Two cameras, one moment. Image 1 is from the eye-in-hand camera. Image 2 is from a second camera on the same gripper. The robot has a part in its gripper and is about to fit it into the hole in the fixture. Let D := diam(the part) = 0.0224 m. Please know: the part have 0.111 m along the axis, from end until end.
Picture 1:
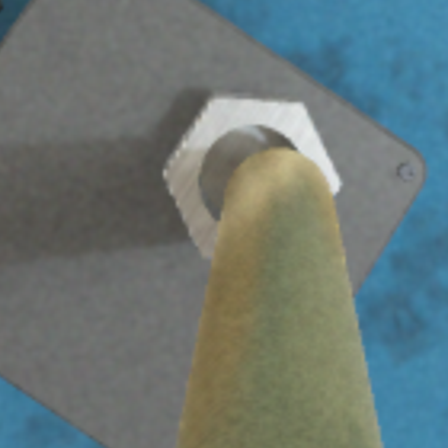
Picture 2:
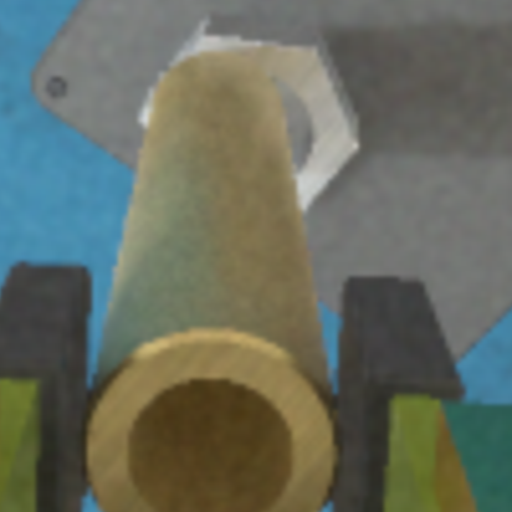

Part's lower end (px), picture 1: [278, 202]
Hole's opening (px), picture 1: [252, 179]
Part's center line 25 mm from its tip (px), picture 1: [278, 251]
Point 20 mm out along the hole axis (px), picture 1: [258, 201]
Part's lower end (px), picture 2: [216, 115]
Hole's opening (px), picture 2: [247, 133]
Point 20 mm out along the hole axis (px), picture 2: [239, 181]
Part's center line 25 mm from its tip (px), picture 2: [215, 158]
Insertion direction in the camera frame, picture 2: [0.11, -0.34, 0.94]
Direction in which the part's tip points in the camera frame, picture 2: [0.02, -0.24, 0.97]
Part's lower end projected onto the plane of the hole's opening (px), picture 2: [218, 109]
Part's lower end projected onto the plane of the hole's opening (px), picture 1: [277, 199]

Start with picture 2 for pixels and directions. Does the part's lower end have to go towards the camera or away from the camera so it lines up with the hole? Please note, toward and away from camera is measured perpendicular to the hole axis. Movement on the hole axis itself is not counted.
Away

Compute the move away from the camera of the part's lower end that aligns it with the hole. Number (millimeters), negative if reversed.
3.3

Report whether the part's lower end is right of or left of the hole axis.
Left

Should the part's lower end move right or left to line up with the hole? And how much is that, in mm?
5.8 mm right

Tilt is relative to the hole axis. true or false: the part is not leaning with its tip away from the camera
false

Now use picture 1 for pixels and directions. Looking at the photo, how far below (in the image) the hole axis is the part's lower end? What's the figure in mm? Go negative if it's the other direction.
4.1

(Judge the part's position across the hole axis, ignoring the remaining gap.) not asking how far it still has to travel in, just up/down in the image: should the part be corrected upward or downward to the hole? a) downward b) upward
b
